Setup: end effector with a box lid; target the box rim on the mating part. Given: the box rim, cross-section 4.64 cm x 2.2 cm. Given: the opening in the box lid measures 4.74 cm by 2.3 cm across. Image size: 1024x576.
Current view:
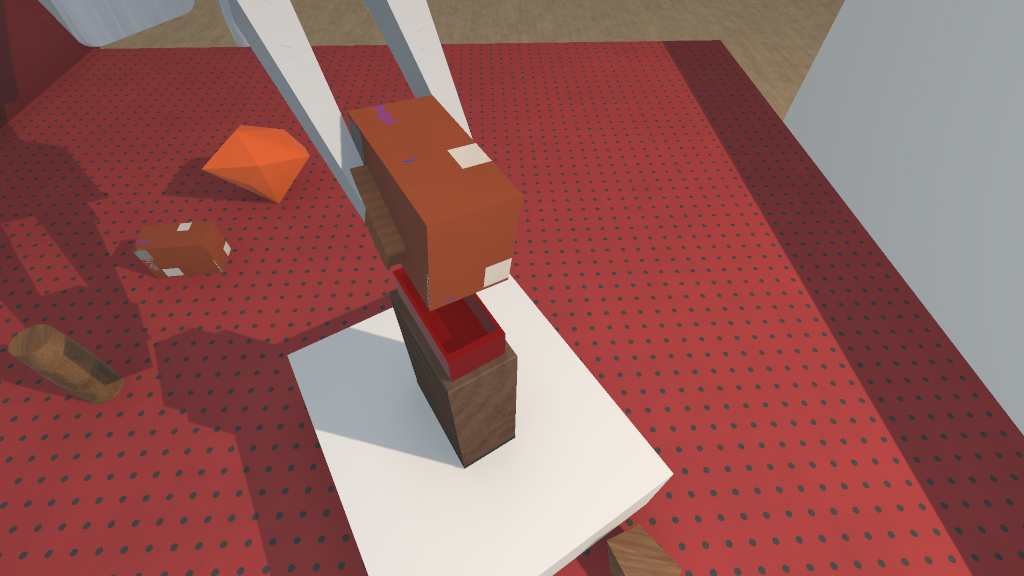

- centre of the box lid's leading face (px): (432, 239)
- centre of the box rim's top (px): (445, 300)
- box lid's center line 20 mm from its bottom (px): (430, 189)
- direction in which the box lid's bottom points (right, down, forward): [-0.12, 0.63, 0.77]
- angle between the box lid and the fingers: 66.9°
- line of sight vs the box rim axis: 37.9°
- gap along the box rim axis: 28.8 mm
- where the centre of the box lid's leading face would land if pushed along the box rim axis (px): (442, 295)
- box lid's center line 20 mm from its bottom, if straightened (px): (422, 189)
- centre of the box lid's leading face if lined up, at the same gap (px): (436, 245)

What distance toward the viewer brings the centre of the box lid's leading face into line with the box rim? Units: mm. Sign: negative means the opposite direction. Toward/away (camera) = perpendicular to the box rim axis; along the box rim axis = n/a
2.7

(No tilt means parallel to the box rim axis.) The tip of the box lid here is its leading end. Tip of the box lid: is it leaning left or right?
Left.

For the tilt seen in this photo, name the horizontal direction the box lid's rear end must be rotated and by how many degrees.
Left, 6.2°
